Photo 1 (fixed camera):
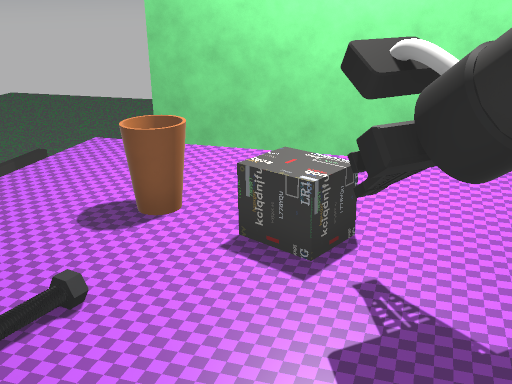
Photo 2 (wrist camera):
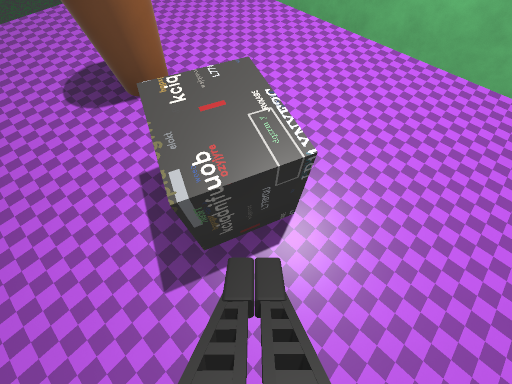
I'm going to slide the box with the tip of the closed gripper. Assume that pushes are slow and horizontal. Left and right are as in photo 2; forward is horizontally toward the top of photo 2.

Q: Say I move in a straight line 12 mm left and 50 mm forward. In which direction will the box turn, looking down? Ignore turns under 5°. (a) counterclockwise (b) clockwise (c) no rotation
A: c

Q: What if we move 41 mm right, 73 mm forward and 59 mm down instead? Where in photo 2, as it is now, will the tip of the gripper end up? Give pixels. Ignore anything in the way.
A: (306, 184)

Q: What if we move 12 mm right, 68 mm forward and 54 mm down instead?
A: (271, 187)

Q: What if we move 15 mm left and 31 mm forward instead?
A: (221, 196)

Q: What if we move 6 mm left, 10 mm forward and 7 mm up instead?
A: (239, 236)

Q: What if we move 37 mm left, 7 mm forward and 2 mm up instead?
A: (163, 247)

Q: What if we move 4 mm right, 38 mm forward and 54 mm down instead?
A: (260, 224)

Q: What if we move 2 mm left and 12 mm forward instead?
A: (249, 237)

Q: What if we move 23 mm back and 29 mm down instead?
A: (254, 328)
